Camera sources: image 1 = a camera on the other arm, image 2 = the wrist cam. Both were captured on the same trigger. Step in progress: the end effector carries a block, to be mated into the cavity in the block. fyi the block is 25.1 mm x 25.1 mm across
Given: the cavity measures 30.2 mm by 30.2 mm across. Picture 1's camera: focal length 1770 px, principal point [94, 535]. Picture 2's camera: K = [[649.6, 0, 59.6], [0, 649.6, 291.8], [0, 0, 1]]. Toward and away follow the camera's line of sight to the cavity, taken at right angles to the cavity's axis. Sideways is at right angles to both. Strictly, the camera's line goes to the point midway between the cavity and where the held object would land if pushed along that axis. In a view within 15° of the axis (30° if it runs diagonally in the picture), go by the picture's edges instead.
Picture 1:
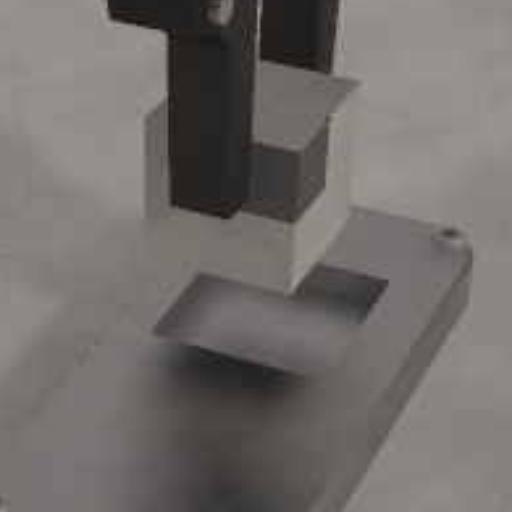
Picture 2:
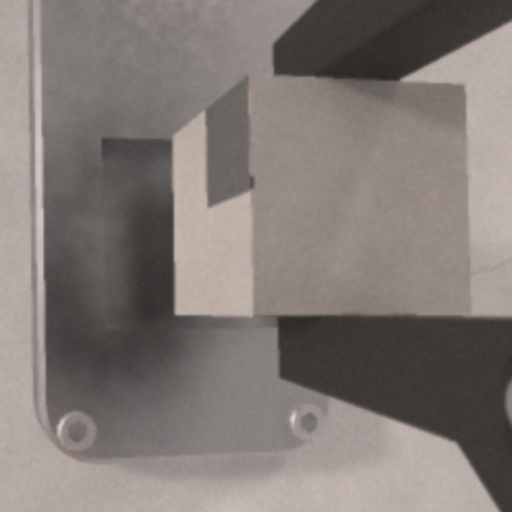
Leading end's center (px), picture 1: [247, 238]
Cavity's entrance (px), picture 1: [272, 306]
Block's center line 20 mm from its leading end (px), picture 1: [253, 125]
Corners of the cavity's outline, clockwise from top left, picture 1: [225, 239], [390, 280], [324, 381], [149, 333]
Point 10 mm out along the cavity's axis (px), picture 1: [274, 255]
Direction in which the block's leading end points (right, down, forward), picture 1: [0.01, 0.76, 0.65]
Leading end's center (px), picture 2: [258, 225]
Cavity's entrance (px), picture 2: [196, 233]
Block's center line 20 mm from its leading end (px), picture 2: [338, 203]
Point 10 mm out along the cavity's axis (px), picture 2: [221, 223]
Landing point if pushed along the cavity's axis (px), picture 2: [226, 237]
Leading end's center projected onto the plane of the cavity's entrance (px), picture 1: [245, 297]
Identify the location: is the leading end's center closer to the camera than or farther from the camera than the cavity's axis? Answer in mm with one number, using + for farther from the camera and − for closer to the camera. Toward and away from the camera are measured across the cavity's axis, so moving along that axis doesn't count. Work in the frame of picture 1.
2.4
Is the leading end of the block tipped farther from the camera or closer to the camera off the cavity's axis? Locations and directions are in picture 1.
Closer
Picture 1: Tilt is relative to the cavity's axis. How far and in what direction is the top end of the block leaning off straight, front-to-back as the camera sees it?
2.0° away from the camera
